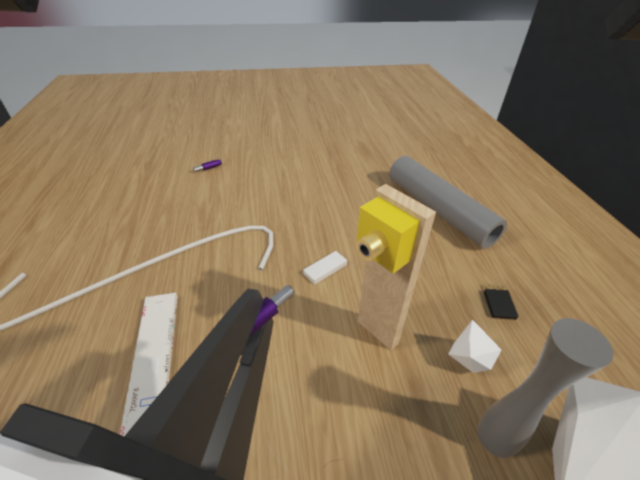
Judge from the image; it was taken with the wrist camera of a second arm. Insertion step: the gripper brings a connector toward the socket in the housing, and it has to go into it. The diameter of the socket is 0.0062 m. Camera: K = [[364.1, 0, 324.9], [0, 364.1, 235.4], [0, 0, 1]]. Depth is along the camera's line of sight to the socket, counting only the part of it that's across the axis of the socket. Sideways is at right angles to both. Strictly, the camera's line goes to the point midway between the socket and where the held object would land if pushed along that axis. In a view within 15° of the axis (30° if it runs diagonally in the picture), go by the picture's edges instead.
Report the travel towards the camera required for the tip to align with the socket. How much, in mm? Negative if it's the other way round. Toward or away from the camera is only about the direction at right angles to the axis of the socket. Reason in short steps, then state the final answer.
Tip at (292, 288), socket at (364, 250)
Gap along the axis ≈ 42.2 mm
Pushed straight in, it lands at (358, 245)
Its miss has a component of 2.6 px farther from the camera
Scale that way ≈ 1.15 px/mm
Offset = 2.6 / 1.15 = 2.3 mm
So: 2.3
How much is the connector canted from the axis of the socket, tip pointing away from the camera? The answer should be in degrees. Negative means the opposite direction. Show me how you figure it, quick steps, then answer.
If it were straight, the connector would be seen about 68° from end-on
It's seen about 78° from end-on
Its tail end leans 78 - 68 = 10° farther from the camera, so its tip points closer to the camera
So: -10
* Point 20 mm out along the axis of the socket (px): (335, 269)
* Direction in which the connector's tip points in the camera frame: [0.74, -0.57, 0.36]
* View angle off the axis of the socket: 55 degrees
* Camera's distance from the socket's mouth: 18.1 cm
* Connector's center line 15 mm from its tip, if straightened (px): (264, 306)
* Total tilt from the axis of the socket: 12 degrees
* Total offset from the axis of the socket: 4.4 mm
